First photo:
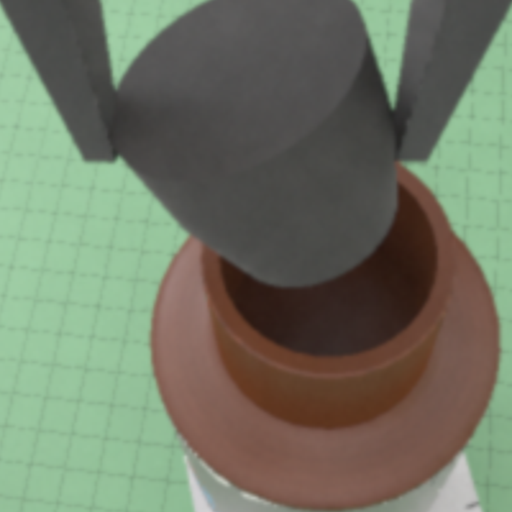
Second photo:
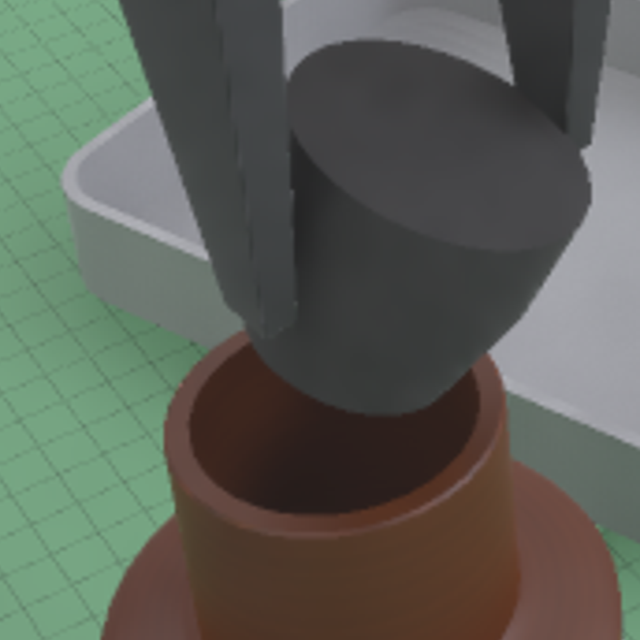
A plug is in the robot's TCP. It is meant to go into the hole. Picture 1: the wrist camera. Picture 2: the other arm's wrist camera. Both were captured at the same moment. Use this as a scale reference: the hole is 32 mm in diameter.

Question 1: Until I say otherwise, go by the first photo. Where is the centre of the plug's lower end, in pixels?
(313, 214)

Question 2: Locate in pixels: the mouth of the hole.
(328, 253)

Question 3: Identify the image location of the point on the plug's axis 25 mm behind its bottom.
(241, 88)

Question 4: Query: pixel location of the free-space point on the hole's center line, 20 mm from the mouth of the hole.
(331, 190)

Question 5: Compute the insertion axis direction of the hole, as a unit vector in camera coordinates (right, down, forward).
[0.04, 0.43, 0.90]

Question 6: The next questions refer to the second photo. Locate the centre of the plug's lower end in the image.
(349, 335)

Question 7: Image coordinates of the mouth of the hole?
(335, 410)

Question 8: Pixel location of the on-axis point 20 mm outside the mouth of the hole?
(316, 271)

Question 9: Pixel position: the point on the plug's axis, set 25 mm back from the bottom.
(432, 160)

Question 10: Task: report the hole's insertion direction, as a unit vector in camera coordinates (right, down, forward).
[0.01, 0.82, 0.57]

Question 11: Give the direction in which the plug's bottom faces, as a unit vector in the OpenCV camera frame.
[-0.42, 0.78, 0.47]

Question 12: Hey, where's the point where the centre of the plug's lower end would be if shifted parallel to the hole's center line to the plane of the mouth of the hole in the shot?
(358, 405)

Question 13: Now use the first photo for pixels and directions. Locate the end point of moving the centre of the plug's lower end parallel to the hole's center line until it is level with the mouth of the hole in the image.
(312, 245)

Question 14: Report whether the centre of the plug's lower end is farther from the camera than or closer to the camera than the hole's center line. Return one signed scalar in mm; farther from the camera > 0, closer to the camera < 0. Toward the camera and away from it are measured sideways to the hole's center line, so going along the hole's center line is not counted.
+1

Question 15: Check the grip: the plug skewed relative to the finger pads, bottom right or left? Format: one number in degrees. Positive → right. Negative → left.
+23

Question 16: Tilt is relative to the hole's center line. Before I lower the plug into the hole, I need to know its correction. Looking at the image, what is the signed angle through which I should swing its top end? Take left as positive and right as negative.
-21°

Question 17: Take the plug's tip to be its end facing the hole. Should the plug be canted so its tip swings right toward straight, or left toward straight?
Left

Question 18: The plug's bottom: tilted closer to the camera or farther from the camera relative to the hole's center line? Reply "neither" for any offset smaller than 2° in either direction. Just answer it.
Closer

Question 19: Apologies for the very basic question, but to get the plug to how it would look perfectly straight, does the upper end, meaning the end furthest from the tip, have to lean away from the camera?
No
